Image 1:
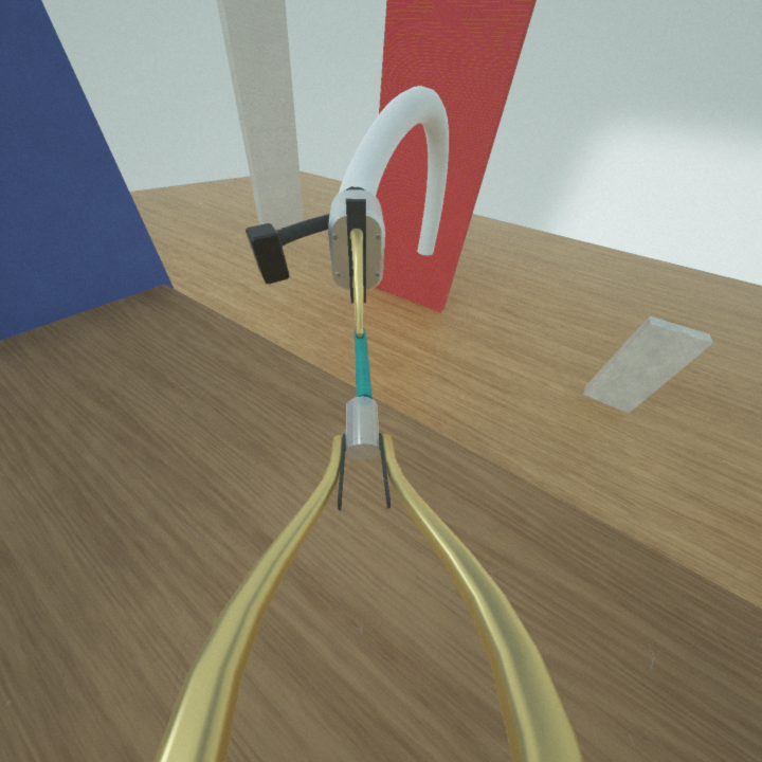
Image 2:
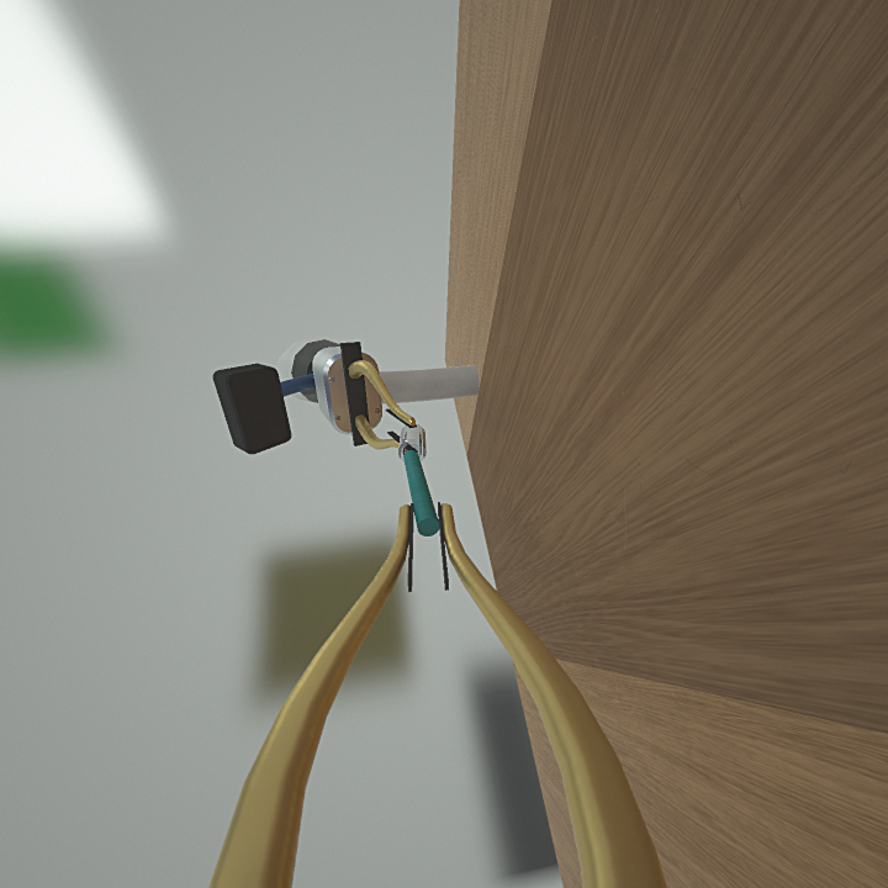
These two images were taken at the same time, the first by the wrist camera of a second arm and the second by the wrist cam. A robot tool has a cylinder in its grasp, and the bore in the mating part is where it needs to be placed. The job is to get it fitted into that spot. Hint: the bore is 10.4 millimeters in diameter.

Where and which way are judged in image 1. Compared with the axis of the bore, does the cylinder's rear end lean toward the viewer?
no
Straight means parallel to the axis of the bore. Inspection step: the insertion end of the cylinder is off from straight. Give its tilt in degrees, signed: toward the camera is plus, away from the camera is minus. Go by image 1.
7°
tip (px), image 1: (364, 400)
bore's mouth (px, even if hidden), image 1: (361, 405)
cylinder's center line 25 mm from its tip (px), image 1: (362, 368)
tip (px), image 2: (411, 457)
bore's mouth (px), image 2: (412, 452)
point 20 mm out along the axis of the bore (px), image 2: (411, 469)
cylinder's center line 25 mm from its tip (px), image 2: (416, 478)
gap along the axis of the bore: 3 mm
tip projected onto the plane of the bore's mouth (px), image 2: (411, 454)
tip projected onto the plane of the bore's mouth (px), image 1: (364, 404)
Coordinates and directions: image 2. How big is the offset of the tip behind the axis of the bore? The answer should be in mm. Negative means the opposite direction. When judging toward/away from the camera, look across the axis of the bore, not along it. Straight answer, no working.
+2
